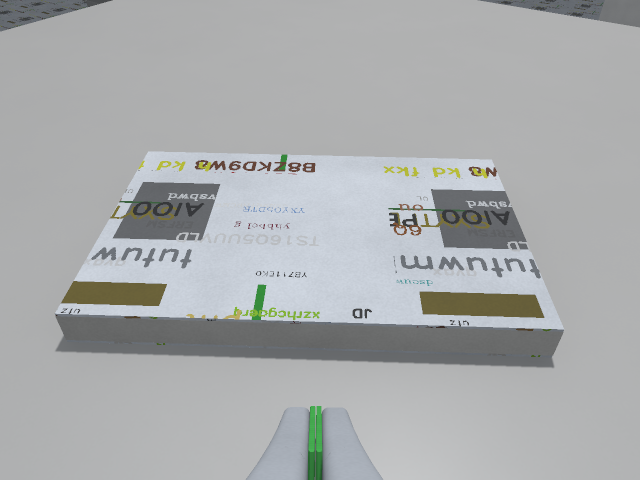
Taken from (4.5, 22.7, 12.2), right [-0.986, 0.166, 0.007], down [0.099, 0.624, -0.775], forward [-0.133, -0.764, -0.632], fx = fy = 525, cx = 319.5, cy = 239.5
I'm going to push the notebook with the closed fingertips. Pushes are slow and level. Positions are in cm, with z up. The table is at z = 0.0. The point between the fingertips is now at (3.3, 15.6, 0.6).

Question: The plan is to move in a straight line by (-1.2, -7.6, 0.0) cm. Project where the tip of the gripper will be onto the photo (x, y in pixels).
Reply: (315, 229)

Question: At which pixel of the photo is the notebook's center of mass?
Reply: (313, 235)

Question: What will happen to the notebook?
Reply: It slides along with almost no turn.
